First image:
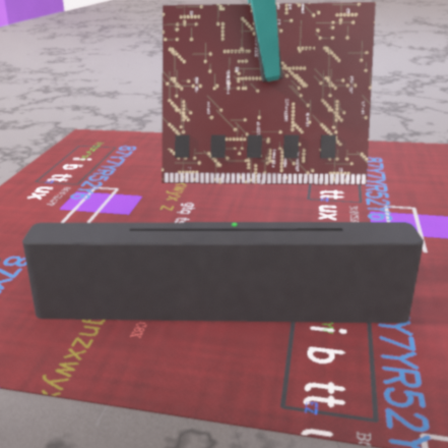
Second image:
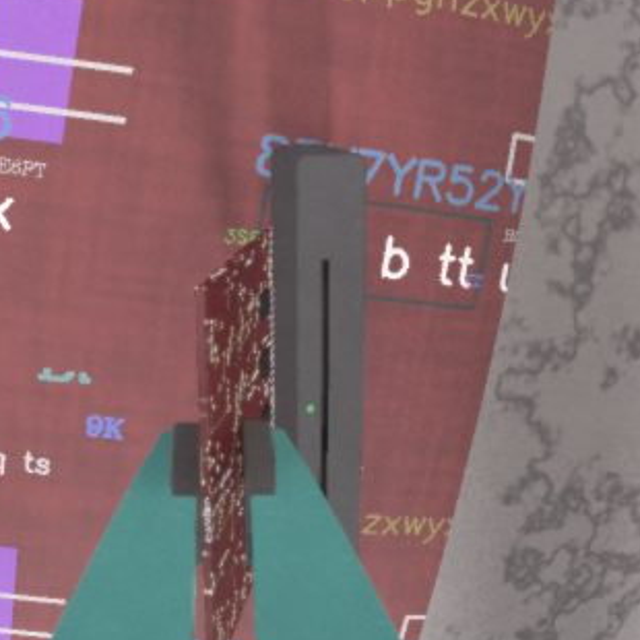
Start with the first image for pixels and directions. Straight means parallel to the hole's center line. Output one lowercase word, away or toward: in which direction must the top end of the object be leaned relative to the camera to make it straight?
toward

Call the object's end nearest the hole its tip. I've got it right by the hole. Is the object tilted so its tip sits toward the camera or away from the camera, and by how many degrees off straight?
Tip toward the camera, 21.1°

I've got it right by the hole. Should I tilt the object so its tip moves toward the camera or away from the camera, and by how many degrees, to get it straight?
Tip away from the camera, 21.1°

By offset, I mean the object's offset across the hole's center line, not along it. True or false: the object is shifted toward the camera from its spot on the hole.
False

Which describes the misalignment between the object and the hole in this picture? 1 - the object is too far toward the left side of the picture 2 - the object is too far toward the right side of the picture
2

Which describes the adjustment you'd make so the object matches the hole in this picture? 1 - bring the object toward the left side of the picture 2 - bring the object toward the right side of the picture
1

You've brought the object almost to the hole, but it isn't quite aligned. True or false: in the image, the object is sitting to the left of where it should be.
False
